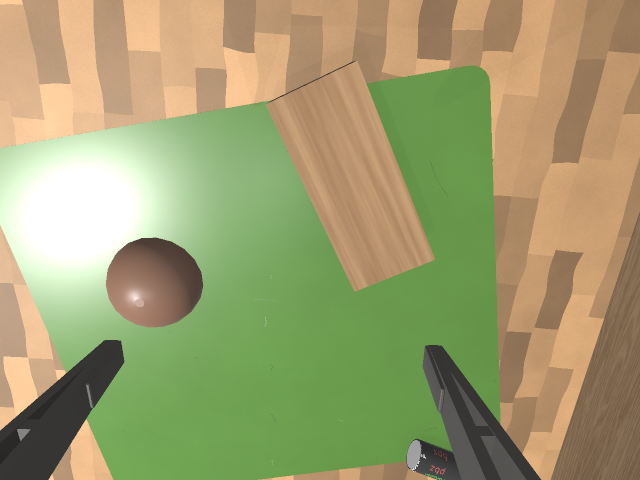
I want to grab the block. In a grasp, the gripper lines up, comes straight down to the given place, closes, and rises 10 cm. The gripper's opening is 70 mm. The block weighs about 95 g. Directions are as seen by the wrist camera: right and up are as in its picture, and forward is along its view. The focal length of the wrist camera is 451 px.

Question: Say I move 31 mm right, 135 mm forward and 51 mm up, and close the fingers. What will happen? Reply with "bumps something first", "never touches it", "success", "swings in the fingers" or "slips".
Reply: success

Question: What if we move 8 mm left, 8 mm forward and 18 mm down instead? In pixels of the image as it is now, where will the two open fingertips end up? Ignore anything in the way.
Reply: (106, 415) and (385, 419)

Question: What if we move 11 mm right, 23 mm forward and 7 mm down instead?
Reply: (197, 356) and (442, 359)
